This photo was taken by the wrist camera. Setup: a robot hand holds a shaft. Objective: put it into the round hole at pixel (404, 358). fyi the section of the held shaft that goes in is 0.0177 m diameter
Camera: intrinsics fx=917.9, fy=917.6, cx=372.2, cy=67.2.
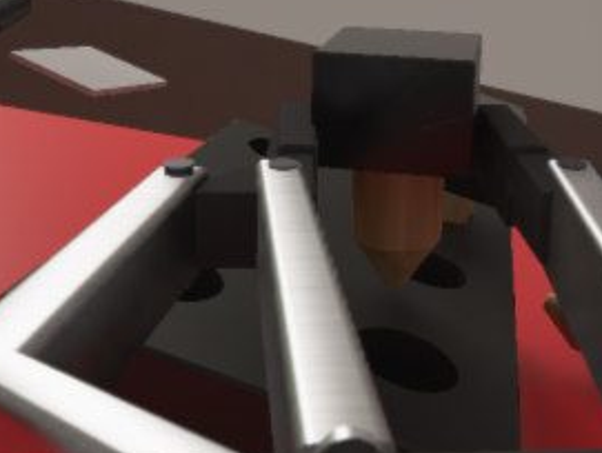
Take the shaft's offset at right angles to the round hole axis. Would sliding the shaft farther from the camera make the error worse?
Yes
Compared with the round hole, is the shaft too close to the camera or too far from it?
Too far
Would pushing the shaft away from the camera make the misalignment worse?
Yes
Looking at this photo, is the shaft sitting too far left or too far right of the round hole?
It's sitting too far left.
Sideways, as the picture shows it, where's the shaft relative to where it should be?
Too far left
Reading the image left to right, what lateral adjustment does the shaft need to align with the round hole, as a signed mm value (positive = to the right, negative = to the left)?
+6.4 mm
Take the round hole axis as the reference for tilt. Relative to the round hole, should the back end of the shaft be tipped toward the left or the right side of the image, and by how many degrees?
Toward the right side, 15 degrees
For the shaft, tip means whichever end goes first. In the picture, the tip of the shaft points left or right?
right
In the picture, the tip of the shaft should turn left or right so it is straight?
left
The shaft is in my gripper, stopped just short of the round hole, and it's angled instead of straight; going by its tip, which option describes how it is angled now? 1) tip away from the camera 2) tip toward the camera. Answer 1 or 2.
1
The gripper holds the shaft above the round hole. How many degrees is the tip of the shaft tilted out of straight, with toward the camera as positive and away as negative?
-4°
